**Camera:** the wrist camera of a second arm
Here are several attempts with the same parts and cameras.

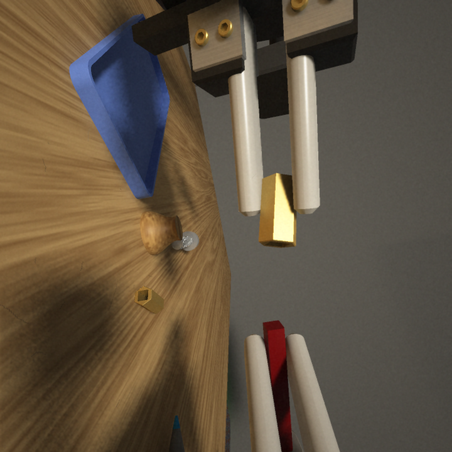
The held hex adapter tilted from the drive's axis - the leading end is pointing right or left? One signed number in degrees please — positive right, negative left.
-7
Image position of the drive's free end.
(273, 325)
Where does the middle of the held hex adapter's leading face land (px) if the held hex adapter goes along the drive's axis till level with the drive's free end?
(283, 331)

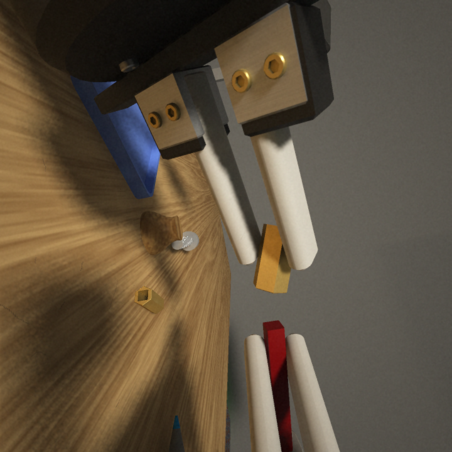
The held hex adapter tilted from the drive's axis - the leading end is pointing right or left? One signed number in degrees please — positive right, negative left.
-14
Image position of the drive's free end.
(273, 325)
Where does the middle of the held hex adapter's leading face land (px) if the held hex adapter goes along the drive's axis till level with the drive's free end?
(271, 323)

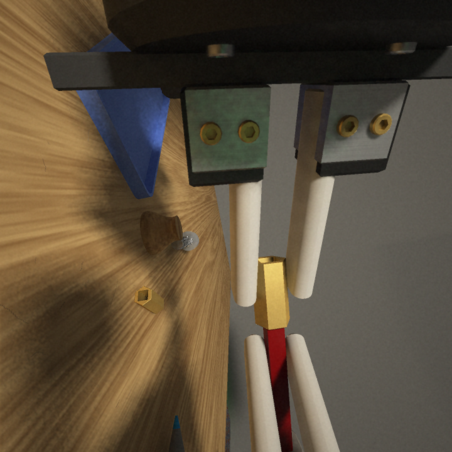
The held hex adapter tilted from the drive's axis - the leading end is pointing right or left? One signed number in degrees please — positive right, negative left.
0
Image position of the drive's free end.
(273, 325)
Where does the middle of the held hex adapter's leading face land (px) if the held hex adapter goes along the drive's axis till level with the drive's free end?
(273, 325)

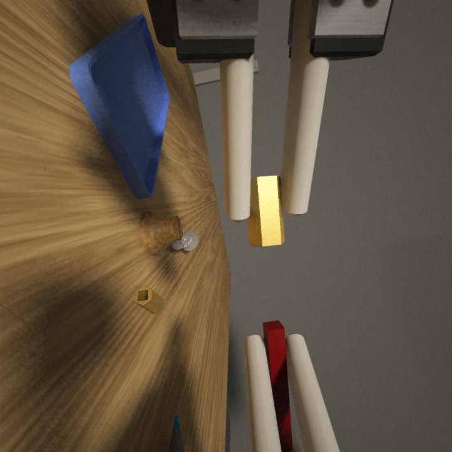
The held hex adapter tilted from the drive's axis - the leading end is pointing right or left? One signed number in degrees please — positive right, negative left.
0
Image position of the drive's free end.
(273, 325)
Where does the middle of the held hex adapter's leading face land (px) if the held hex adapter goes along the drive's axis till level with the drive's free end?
(273, 325)

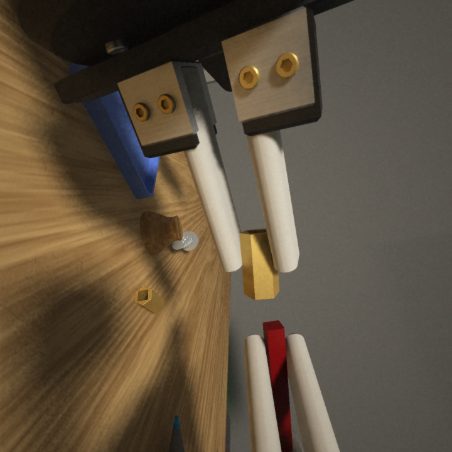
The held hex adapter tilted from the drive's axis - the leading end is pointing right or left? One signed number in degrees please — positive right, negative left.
-1
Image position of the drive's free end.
(273, 325)
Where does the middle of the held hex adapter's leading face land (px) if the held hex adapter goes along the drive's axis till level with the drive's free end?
(264, 324)

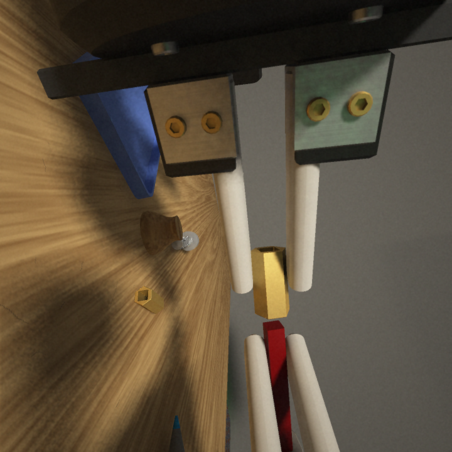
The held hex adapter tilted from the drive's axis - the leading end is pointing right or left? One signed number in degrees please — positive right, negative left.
0
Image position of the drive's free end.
(273, 325)
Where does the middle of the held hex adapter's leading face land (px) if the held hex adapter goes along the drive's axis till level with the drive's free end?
(273, 325)

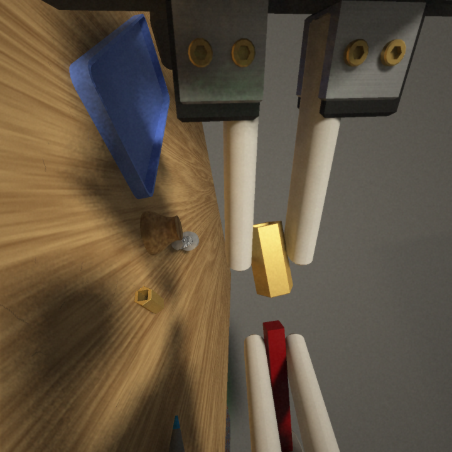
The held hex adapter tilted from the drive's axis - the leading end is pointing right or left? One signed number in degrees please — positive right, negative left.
6
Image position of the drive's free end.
(273, 325)
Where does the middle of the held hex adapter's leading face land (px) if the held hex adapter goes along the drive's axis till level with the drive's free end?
(278, 331)

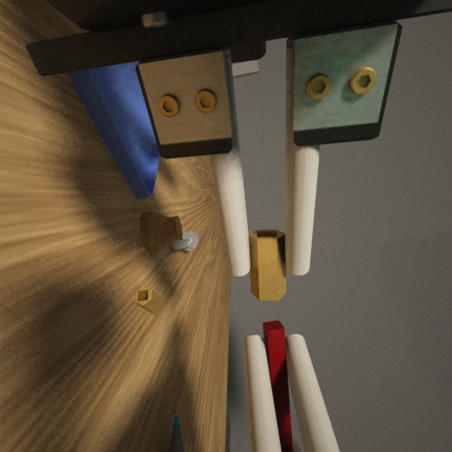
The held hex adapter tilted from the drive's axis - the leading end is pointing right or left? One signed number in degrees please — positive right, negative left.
-2
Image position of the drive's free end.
(273, 325)
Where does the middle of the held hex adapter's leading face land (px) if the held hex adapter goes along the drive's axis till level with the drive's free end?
(270, 322)
